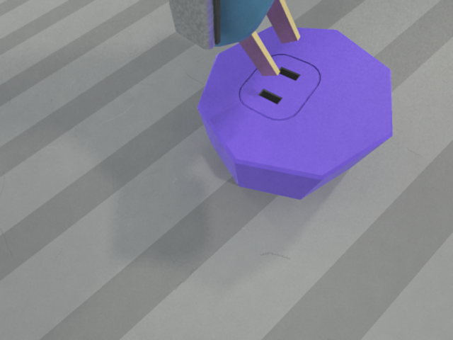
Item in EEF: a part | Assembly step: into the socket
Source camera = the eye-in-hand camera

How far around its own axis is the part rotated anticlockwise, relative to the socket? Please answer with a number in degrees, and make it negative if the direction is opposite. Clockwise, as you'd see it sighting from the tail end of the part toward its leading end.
0
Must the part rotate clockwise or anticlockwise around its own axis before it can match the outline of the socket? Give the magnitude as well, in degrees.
0 degrees
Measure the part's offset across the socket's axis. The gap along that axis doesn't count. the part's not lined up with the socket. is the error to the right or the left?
to the left
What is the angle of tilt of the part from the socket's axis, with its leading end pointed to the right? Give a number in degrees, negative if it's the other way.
33
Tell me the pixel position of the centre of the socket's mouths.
(279,84)
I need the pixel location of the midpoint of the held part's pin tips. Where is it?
(281,57)
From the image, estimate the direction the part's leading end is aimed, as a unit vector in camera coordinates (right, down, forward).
[0.63, 0.38, 0.68]
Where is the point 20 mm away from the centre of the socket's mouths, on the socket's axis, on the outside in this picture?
(289,30)
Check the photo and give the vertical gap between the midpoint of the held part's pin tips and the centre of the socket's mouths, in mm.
11.4 mm
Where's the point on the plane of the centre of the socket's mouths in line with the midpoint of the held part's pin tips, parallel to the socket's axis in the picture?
(276,84)
